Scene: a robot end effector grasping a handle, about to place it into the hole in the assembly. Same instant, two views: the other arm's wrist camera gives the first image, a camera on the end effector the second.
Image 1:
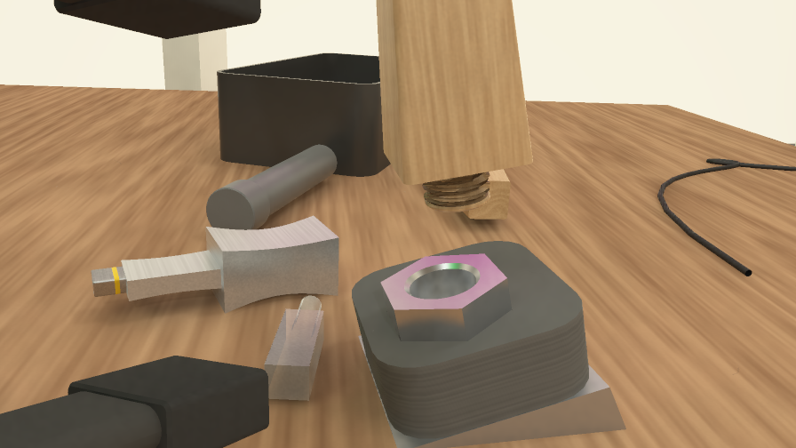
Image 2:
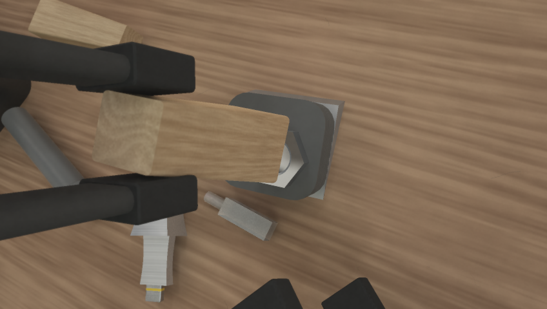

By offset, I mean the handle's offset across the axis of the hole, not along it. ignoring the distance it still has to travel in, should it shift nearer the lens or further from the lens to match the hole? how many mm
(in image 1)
nearer the lens, 0.9 mm
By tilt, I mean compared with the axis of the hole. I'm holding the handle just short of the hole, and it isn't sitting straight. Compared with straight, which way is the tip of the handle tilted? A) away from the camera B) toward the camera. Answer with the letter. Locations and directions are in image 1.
A
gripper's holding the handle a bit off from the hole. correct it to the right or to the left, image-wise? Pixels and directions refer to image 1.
to the left
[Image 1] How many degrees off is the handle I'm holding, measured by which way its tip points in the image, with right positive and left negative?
-4°
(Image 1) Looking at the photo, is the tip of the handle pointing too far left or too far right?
It's pointing too far left.
